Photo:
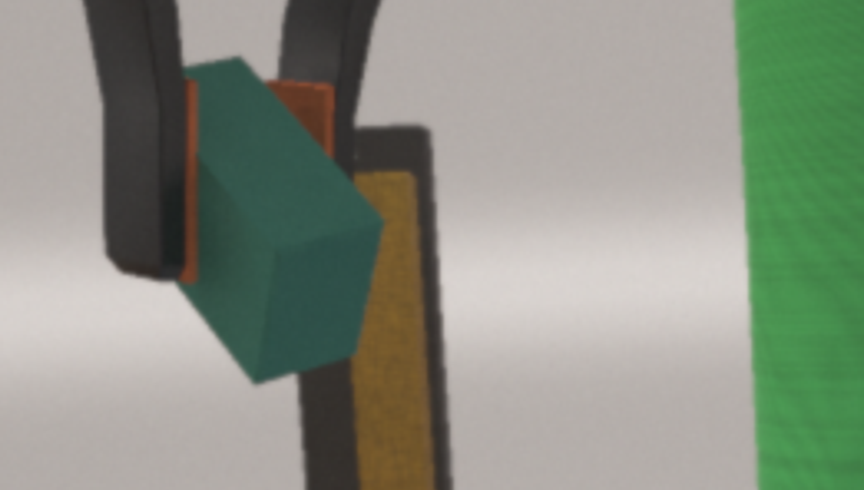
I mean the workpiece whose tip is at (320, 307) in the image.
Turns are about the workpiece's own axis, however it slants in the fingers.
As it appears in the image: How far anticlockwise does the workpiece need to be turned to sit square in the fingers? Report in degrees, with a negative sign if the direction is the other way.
-15
